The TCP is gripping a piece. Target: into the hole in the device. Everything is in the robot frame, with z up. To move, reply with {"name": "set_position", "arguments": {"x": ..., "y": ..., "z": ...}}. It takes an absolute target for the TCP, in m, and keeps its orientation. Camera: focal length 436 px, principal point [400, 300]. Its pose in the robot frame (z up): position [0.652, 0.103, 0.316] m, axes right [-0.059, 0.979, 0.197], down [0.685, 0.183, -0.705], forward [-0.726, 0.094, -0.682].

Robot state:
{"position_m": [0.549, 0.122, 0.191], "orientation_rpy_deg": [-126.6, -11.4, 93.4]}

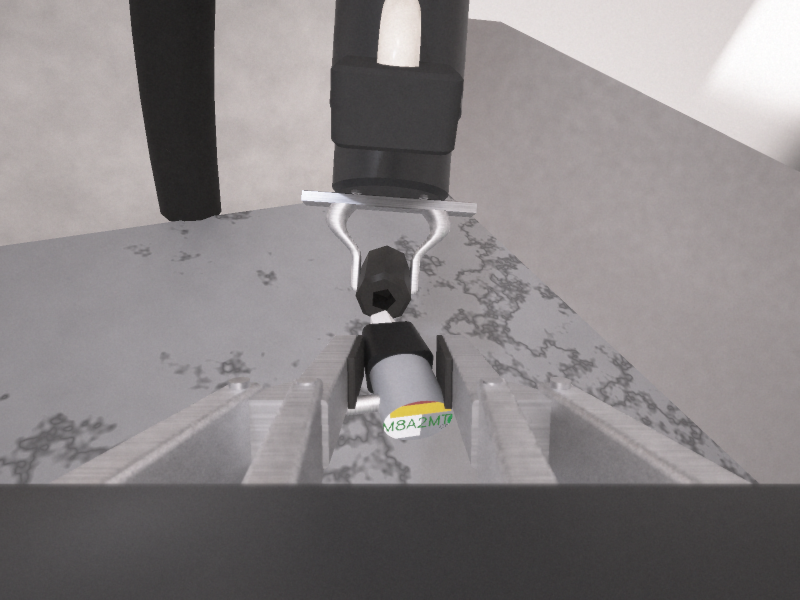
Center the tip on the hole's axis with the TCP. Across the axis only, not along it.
{"name": "set_position", "arguments": {"x": 0.550, "y": 0.123, "z": 0.187}}

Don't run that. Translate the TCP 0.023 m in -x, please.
{"name": "set_position", "arguments": {"x": 0.526, "y": 0.122, "z": 0.191}}

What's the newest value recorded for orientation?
[-126.6, -11.4, 93.4]
